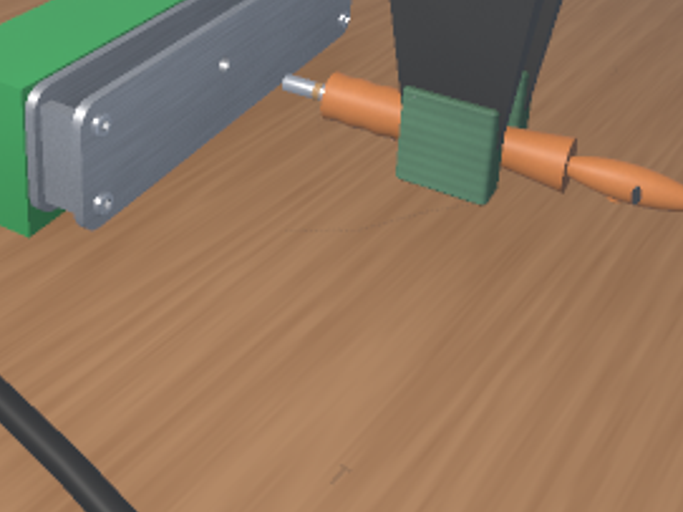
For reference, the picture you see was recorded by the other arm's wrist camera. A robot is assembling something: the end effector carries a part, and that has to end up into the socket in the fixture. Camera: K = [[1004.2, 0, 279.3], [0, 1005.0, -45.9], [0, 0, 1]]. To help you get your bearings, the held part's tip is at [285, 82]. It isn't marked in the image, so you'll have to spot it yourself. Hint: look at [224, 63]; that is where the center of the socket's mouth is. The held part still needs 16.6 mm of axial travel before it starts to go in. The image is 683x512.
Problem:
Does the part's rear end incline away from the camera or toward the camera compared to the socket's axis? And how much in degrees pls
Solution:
0.0°
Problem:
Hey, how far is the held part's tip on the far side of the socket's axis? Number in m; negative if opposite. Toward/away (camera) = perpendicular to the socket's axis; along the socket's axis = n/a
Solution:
0.0000
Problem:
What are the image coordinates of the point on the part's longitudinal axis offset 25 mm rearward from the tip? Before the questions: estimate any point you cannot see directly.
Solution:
[386, 111]
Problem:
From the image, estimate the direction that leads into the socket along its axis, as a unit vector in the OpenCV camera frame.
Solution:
[-0.87, -0.20, 0.45]
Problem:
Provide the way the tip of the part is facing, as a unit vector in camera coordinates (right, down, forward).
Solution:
[-0.87, -0.20, 0.45]
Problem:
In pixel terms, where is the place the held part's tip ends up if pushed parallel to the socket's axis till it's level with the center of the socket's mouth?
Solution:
[224, 63]
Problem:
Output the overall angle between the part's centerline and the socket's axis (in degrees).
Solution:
0.0
